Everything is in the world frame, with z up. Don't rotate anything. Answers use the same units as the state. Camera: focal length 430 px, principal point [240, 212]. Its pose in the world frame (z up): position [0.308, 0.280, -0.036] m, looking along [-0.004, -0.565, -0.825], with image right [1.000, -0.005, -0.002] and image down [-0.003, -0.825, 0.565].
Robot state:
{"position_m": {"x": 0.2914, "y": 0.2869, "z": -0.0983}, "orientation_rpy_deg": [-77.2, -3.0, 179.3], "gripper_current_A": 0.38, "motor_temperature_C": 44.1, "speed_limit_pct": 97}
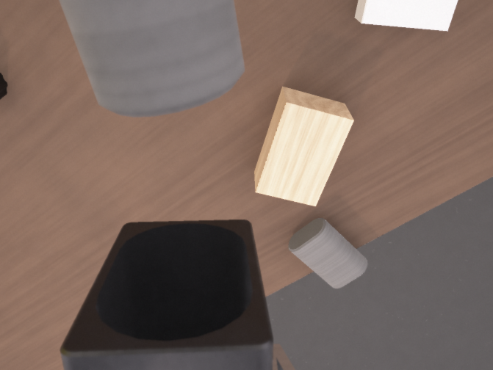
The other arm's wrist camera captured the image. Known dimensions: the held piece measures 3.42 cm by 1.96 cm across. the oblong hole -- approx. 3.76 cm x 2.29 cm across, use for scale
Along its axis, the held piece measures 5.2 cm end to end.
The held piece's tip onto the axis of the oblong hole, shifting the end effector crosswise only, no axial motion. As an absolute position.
{"x": 0.2914, "y": 0.2876, "z": -0.0952}
